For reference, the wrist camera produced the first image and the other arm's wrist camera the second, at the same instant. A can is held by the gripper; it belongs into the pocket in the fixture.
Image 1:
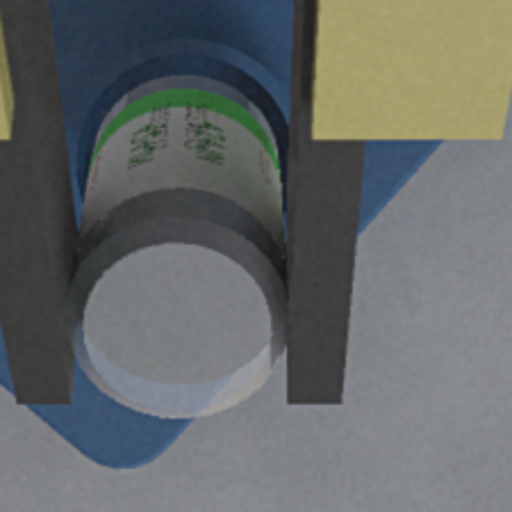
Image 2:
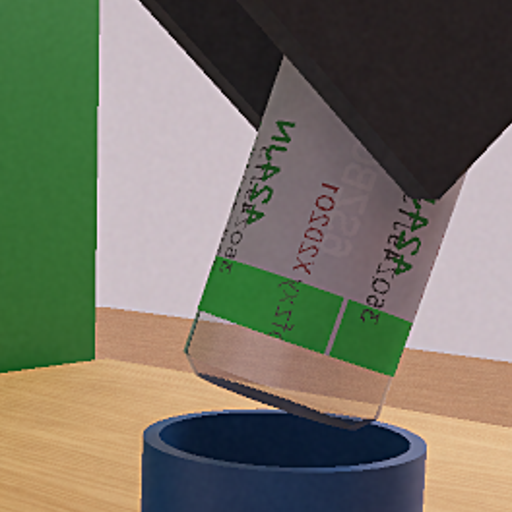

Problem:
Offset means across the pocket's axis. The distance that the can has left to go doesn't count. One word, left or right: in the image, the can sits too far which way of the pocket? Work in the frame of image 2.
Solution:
left
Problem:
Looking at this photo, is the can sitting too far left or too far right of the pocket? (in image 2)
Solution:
It's sitting too far left.
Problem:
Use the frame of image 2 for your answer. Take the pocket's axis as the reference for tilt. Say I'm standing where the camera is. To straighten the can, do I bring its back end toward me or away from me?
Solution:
Toward
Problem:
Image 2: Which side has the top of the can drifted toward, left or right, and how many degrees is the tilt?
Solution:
Right, 17°
